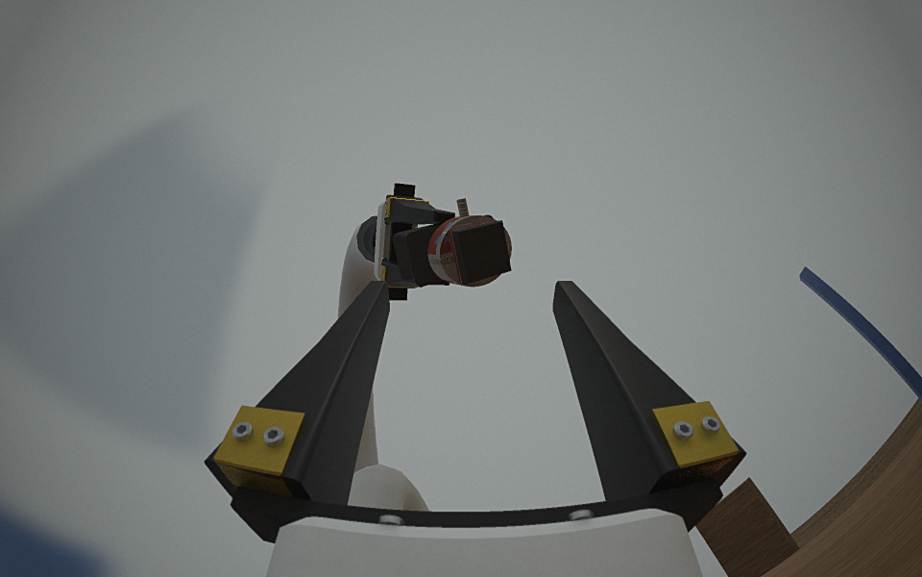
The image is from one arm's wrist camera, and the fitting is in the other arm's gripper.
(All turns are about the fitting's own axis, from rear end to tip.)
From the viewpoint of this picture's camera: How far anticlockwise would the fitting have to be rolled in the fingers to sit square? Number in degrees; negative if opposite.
-17

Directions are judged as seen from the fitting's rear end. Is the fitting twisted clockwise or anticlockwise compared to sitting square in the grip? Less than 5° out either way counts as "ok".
Clockwise
